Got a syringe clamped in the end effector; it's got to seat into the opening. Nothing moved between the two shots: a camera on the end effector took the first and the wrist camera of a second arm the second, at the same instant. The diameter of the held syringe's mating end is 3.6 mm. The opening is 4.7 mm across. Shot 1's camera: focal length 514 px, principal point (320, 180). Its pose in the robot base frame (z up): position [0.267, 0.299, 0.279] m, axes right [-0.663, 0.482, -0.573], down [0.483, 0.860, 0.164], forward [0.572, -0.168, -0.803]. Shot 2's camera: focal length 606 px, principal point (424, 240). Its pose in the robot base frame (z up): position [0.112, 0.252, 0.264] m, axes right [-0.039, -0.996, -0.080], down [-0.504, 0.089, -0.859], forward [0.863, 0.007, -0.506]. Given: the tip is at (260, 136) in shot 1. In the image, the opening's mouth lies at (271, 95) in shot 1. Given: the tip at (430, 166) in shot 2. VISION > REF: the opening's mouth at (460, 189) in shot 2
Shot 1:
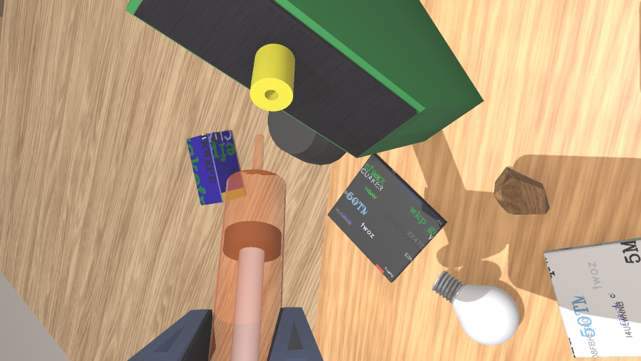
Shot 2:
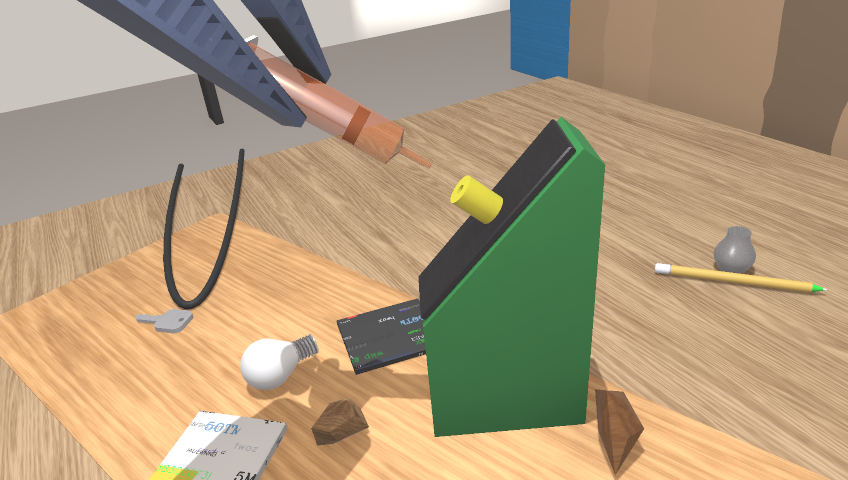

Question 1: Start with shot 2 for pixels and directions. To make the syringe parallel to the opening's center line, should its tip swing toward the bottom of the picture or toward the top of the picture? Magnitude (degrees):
4.4° down

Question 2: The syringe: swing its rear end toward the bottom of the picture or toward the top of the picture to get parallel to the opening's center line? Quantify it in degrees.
4.4° up

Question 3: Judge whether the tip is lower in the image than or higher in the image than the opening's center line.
Higher

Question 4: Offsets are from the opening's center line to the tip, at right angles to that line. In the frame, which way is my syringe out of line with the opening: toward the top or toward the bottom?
top

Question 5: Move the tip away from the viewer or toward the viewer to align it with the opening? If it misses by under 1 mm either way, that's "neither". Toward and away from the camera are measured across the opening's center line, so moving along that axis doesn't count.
Toward

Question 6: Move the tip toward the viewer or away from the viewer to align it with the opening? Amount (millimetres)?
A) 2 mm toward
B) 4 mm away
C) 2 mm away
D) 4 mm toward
D

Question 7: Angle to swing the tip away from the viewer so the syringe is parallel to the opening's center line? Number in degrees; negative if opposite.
8.6

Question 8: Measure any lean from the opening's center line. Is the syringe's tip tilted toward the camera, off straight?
Yes.

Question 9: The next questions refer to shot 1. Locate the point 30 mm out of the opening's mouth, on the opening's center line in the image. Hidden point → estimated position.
(264, 158)

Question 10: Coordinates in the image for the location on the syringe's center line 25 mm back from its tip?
(255, 202)

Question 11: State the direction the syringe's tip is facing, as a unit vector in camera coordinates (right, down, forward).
[0.00, -0.86, 0.51]

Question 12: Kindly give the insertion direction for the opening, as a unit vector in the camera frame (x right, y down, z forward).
[0.01, -0.76, 0.65]

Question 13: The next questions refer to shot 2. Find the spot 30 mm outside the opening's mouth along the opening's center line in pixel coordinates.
(407, 154)

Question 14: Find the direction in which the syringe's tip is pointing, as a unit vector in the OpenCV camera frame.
[0.87, 0.46, 0.17]

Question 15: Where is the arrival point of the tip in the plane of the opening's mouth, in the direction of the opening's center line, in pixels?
(459, 185)

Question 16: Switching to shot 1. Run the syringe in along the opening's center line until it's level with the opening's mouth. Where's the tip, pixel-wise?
(263, 102)
